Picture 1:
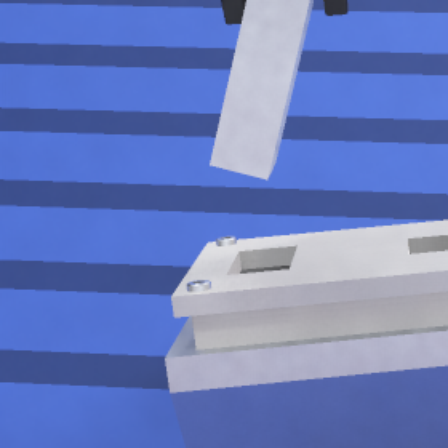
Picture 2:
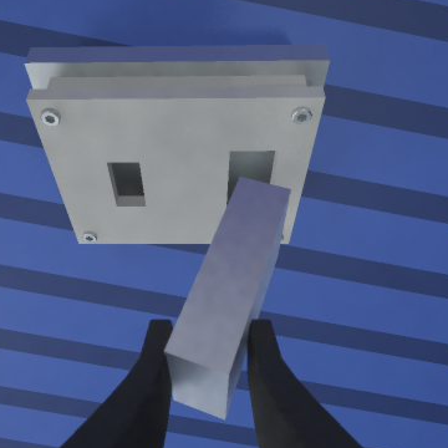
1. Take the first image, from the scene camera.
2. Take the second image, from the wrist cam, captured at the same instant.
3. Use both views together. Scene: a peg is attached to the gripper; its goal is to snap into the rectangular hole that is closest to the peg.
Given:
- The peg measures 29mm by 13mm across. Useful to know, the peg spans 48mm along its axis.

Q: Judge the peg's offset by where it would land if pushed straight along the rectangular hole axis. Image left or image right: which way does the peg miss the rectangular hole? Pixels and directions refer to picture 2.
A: Image right
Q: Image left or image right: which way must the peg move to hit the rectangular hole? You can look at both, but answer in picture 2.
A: Image left
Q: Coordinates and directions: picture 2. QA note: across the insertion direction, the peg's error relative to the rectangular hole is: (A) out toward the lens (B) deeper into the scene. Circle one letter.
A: A
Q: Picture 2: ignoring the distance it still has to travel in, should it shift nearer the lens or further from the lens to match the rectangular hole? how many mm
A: further from the lens, 13.8 mm
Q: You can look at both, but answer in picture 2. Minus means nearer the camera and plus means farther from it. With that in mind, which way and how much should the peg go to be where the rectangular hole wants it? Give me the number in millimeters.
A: +13.8 mm
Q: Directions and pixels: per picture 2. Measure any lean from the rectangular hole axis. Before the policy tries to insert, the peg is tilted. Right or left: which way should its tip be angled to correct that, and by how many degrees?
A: Left, 19.8 degrees
